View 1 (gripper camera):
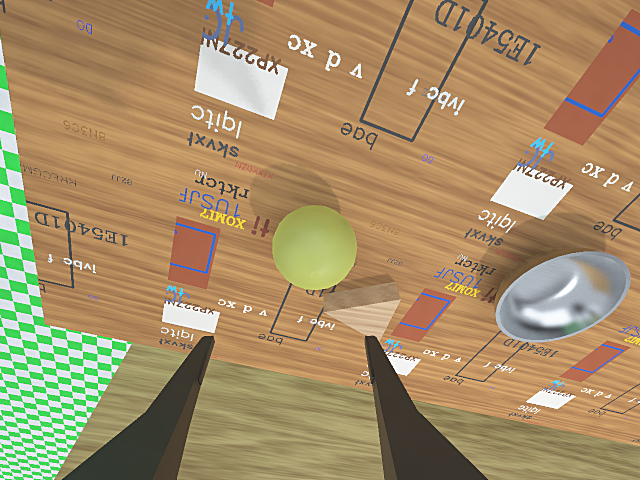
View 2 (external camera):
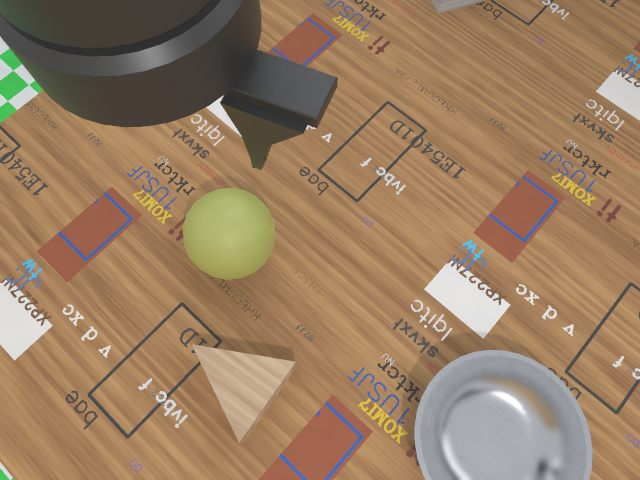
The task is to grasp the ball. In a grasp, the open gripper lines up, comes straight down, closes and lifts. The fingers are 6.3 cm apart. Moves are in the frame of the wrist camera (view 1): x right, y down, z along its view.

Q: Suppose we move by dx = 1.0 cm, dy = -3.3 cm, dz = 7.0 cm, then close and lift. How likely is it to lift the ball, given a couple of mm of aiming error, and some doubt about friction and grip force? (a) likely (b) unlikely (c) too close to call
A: a

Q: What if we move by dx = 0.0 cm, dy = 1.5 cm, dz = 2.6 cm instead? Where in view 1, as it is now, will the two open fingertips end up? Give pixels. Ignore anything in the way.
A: (231, 351) and (357, 351)

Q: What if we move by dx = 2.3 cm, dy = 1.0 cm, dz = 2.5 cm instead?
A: (276, 344) and (402, 344)

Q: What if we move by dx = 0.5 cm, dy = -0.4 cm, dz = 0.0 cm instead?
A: (227, 328) and (377, 328)

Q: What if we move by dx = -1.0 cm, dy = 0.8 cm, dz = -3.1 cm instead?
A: (151, 394) and (346, 393)

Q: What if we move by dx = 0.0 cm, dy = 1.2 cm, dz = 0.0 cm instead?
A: (213, 368) and (363, 367)

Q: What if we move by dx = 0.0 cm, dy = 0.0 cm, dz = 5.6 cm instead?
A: (245, 309) and (351, 309)

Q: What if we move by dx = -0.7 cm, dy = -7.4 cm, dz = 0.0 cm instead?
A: (196, 161) and (347, 162)

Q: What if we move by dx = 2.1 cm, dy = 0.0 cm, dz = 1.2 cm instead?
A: (269, 330) and (406, 330)
